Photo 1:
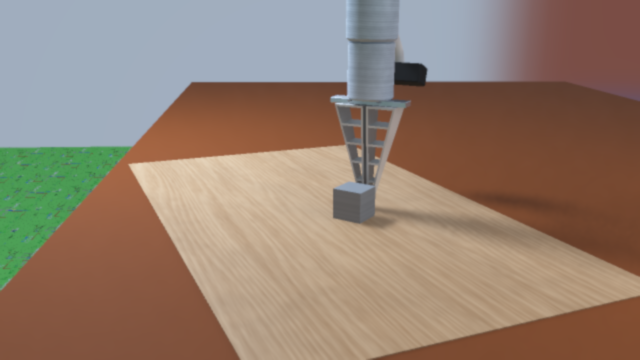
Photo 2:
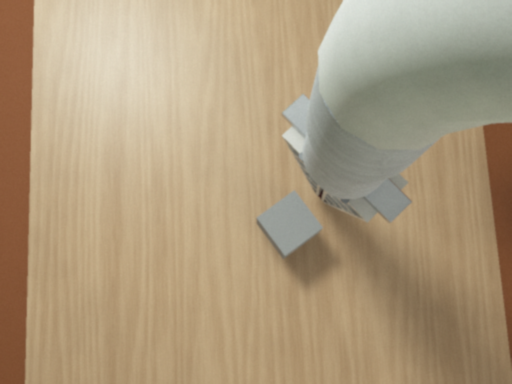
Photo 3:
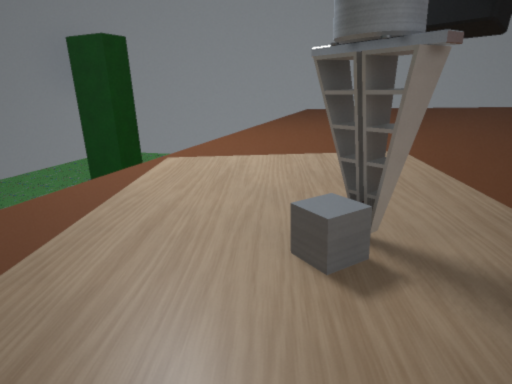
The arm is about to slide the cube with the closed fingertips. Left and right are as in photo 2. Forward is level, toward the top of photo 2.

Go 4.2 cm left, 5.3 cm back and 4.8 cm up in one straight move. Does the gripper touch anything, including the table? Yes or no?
Yes
